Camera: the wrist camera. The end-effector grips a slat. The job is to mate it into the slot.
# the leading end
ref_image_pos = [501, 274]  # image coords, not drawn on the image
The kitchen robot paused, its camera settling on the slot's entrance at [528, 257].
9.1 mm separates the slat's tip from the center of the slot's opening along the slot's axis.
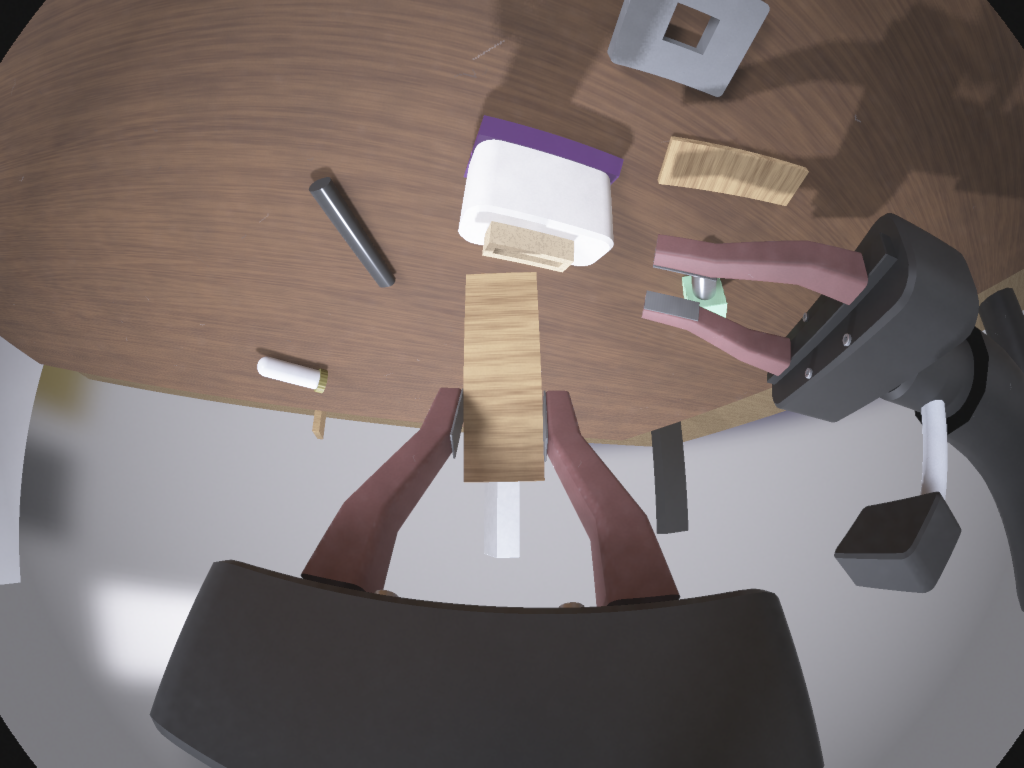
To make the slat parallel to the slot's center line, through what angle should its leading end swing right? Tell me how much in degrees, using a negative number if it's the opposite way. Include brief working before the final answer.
Leading end at [501, 274]
50 mm back along its center line: [502, 395]
If it were straight, that would be at [491, 397]
The difference has a component of 11.4 px right
At about 2.72 px/mm, that's 11.4 / 2.72 = 4.2 mm
Its rear end leans asin(4.2 / 50) = 5° that way, so its leading end points left
So: +5
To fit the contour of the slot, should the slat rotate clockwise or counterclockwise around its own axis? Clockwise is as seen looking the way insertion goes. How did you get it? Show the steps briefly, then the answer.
Across its leading end, its midline runs from [466, 276] to [536, 273]
Matched to the slot, that would run from [467, 270] to [533, 279]
So it's rolled about 20° counterclockwise
So: clockwise
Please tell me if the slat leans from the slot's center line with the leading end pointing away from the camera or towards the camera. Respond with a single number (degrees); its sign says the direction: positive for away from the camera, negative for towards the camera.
+5
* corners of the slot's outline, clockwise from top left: [495, 248], [563, 263], [558, 267], [492, 253]
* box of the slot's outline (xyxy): [492, 248, 563, 267]
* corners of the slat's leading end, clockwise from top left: [466, 274], [536, 271], [536, 275], [467, 278]
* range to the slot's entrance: 16.1 cm
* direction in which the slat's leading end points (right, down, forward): [-0.02, -0.97, 0.23]
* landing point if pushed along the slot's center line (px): [503, 255]
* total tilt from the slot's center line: 7°
